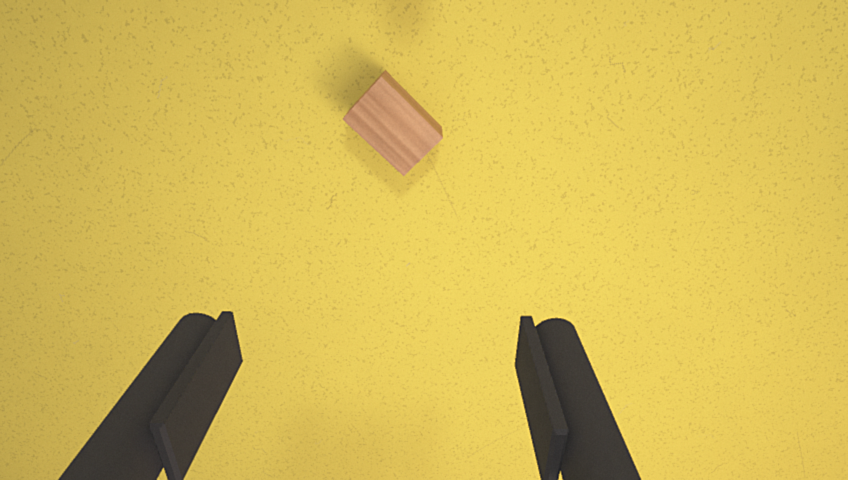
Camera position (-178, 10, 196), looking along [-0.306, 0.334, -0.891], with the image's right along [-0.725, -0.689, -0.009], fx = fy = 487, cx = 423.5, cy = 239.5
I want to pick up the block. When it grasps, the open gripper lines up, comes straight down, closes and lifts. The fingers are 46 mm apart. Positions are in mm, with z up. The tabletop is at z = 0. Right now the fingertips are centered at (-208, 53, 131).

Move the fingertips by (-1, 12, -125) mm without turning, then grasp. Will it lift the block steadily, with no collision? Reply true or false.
false
